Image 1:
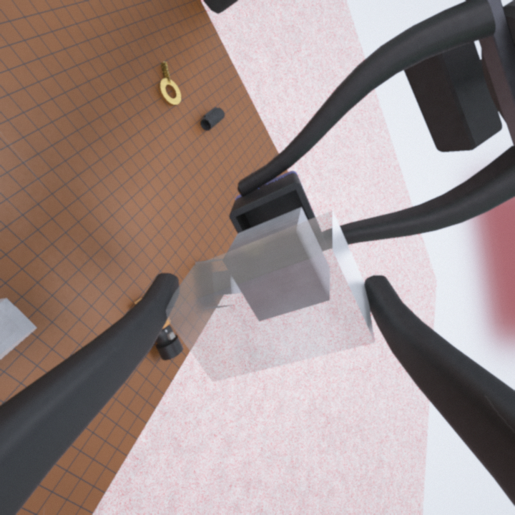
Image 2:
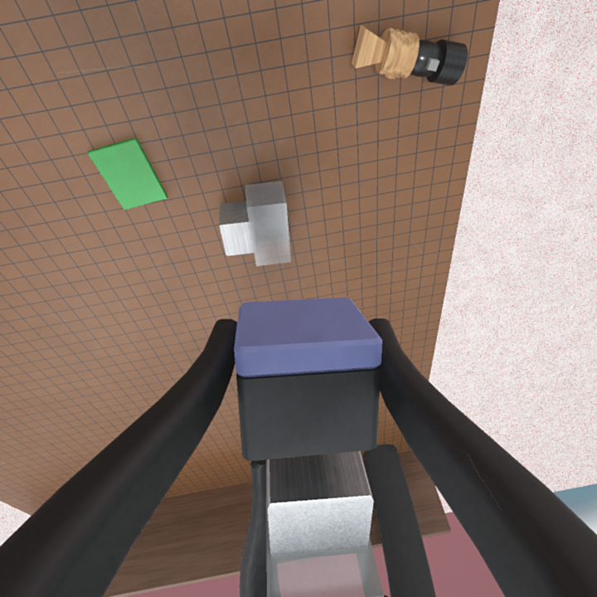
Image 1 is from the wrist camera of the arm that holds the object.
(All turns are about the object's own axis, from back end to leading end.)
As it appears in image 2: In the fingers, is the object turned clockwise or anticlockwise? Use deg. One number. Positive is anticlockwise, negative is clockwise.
-27
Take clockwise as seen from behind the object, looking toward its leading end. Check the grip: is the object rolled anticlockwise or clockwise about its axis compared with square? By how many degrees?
27° anticlockwise
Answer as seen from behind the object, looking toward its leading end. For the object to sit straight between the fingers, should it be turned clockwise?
yes
